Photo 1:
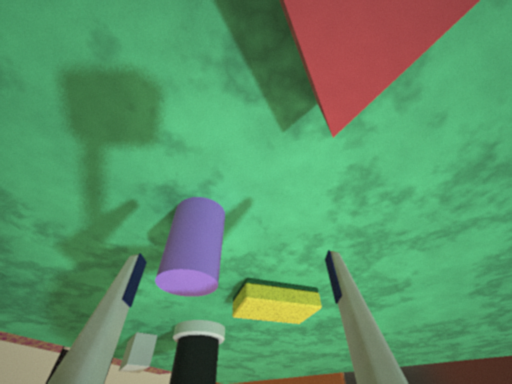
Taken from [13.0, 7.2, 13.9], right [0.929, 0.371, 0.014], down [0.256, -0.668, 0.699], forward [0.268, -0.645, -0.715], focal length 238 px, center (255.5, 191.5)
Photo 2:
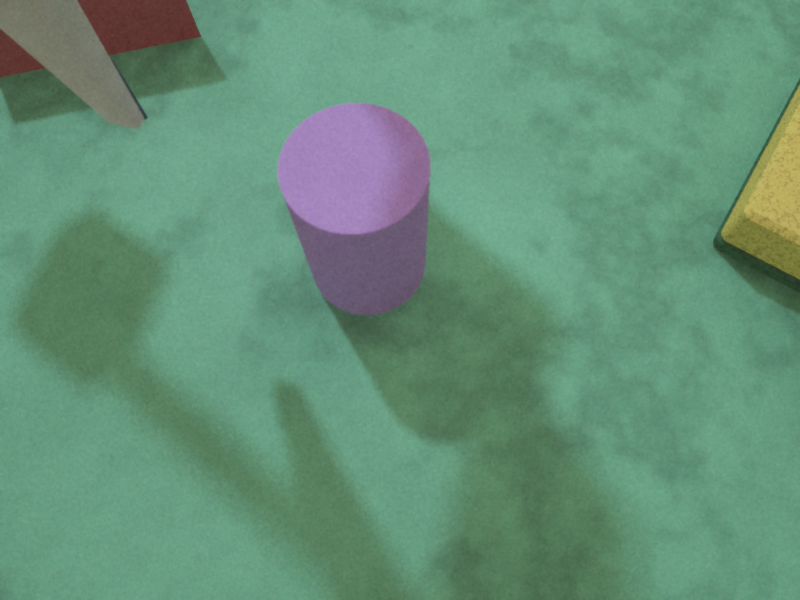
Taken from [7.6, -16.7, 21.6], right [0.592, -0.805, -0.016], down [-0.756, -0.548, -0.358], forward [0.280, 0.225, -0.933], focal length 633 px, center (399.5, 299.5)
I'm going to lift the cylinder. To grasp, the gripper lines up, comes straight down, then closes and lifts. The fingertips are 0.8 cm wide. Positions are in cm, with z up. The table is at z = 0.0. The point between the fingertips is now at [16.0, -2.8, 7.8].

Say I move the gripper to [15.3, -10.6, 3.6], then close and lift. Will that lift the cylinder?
Yes
